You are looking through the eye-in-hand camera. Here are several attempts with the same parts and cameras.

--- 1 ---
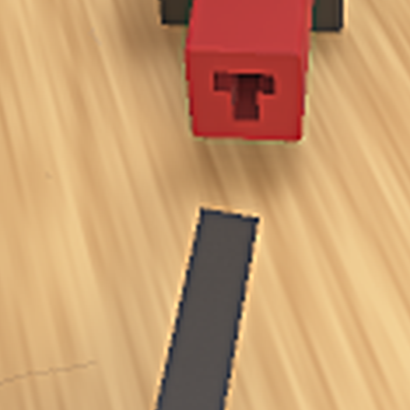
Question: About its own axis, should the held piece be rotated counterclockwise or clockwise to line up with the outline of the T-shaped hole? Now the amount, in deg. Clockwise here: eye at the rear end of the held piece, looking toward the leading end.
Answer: 8 degrees counterclockwise
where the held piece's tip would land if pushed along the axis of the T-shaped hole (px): (244, 103)

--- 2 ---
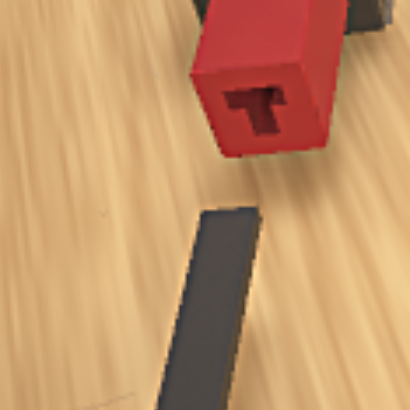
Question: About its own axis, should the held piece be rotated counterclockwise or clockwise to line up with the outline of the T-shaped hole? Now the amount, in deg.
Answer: 0 degrees
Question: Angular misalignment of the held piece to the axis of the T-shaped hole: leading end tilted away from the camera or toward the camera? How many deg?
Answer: 0 degrees
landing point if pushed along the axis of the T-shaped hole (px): (261, 112)

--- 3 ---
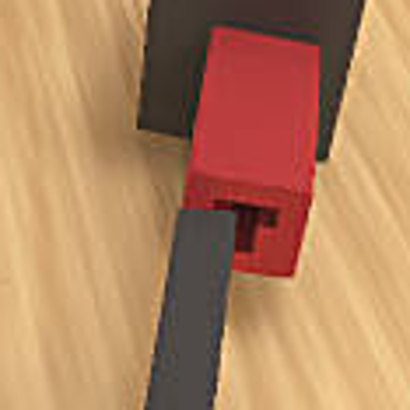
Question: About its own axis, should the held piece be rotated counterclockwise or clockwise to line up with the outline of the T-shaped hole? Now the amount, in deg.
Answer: 8 degrees clockwise
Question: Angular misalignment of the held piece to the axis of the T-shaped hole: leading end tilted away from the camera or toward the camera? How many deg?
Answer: 5 degrees toward
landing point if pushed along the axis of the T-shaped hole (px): (209, 222)

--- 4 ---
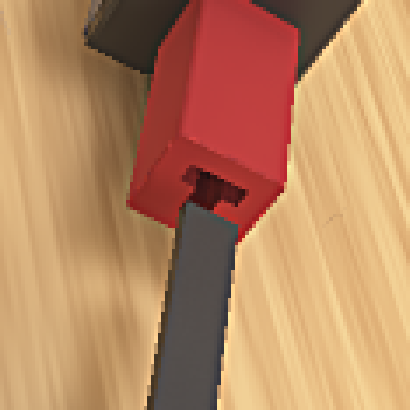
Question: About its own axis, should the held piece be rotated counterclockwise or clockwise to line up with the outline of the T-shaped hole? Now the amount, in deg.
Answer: 0 degrees
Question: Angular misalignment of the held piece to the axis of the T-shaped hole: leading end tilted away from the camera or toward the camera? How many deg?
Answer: 0 degrees
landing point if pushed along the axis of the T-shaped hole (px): (204, 196)

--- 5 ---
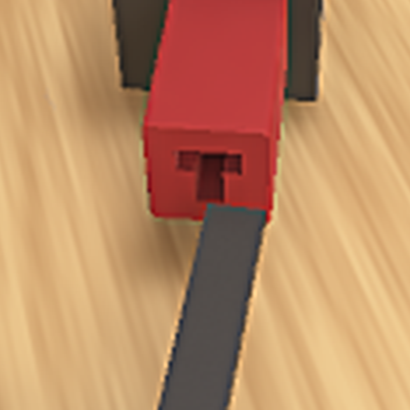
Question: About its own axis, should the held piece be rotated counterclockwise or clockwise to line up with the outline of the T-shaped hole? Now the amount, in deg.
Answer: 0 degrees
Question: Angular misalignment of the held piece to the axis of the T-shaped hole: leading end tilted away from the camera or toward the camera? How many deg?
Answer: 3 degrees toward
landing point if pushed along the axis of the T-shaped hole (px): (241, 197)

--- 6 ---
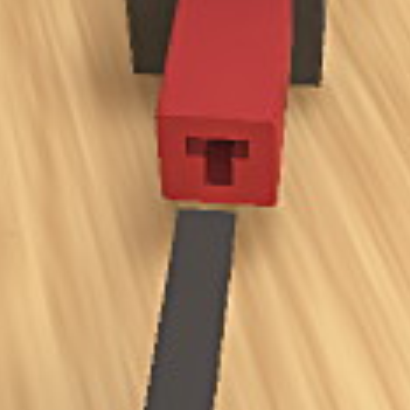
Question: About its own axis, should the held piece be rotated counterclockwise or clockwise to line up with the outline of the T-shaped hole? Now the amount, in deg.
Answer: 0 degrees
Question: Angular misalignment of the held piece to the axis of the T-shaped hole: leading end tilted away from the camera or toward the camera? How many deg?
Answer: 0 degrees
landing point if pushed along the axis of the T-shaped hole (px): (218, 162)

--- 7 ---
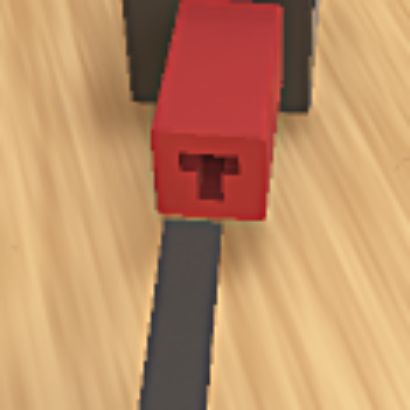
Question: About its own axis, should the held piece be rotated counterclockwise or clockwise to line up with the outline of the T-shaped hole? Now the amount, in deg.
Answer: 2 degrees counterclockwise
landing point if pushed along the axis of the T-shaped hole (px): (209, 150)

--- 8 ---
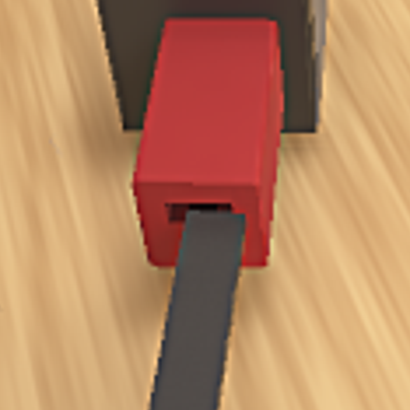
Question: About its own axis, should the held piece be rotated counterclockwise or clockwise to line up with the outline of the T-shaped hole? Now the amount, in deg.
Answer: 2 degrees counterclockwise
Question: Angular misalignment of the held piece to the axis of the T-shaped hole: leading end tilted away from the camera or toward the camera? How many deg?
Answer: 0 degrees
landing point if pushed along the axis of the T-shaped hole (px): (219, 226)
